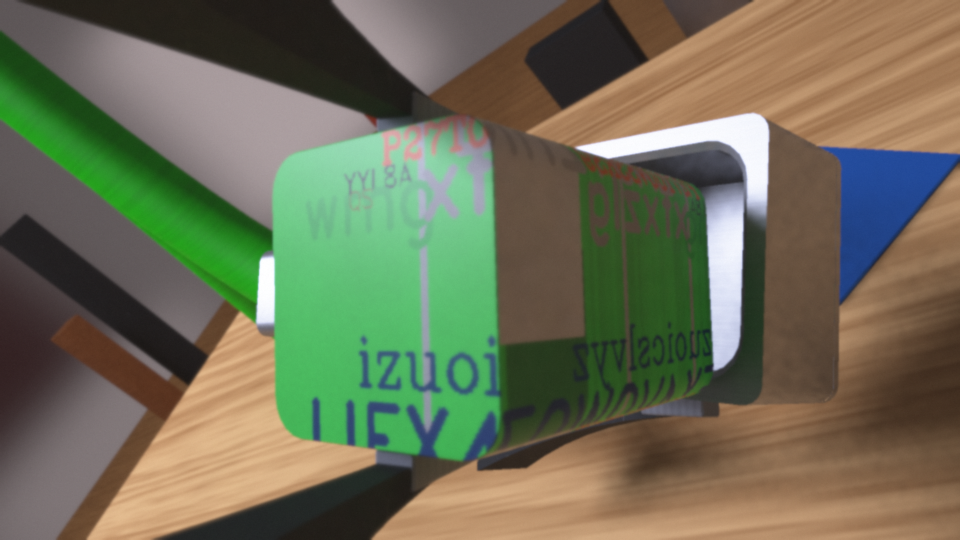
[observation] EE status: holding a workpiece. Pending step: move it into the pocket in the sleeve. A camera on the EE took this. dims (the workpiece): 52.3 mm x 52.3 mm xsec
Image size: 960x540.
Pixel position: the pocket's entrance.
(639, 261)
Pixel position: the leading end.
(611, 290)
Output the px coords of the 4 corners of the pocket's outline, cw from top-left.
(565, 171), (741, 142), (734, 375), (555, 360)
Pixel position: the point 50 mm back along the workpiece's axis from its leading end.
(496, 290)
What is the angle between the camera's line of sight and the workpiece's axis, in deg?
27°
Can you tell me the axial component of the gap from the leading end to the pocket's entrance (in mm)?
12.4 mm
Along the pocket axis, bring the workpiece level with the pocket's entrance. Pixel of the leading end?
(639, 294)
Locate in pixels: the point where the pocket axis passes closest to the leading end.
(611, 255)
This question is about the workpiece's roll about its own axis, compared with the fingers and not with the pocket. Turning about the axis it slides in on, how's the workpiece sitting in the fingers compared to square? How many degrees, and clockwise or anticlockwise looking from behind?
2 degrees anticlockwise
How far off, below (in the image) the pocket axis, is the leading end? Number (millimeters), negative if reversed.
8.9
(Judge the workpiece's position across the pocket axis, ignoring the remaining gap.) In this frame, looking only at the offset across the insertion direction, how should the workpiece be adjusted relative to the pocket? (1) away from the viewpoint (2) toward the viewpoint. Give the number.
1
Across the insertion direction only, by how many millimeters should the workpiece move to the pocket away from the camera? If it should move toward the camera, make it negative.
+1.8 mm
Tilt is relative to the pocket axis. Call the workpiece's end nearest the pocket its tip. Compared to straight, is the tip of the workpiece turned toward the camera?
No
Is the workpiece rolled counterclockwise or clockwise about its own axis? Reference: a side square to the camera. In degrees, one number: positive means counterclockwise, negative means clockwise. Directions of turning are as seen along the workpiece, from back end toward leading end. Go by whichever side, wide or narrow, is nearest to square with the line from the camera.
2
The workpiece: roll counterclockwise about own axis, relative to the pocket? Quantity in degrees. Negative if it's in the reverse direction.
2
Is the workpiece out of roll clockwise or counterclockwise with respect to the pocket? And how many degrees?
Counterclockwise, 2°
